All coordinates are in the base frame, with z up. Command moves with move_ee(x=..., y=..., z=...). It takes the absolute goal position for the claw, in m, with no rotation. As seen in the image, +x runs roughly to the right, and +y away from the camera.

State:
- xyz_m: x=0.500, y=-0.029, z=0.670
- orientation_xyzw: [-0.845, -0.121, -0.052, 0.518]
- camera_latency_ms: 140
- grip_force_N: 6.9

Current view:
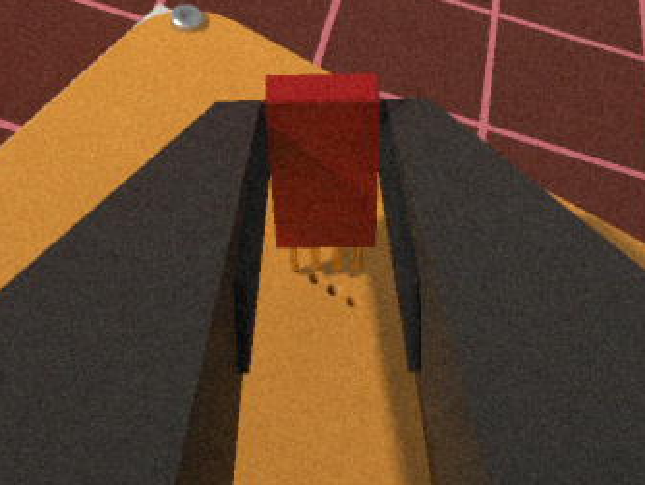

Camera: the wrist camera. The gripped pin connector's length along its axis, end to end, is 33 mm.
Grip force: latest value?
6.9 N
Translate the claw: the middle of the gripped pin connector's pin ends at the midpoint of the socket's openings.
move_ee(x=0.500, y=-0.030, z=0.668)
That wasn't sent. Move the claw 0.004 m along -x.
move_ee(x=0.496, y=-0.029, z=0.670)
